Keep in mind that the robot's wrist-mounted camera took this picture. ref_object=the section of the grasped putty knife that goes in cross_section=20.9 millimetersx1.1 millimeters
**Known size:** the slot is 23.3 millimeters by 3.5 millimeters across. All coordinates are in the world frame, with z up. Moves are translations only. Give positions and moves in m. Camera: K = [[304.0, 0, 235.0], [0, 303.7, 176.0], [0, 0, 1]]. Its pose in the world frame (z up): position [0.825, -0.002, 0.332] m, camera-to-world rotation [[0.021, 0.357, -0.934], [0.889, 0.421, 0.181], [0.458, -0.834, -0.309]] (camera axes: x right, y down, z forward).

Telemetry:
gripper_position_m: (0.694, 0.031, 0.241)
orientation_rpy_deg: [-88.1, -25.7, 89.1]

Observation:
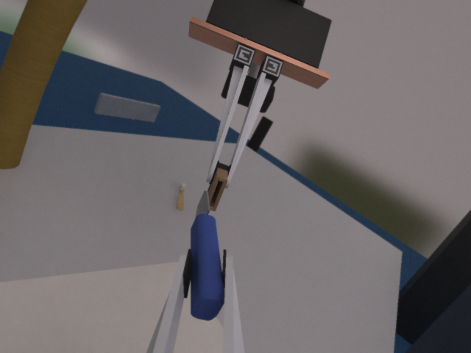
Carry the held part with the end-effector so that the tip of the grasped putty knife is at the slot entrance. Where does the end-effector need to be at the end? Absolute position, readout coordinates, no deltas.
(0.669, 0.043, 0.238)
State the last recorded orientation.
[-88.1, -25.7, 89.1]
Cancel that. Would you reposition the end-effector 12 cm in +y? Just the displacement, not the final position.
(0.000, 0.120, 0.000)
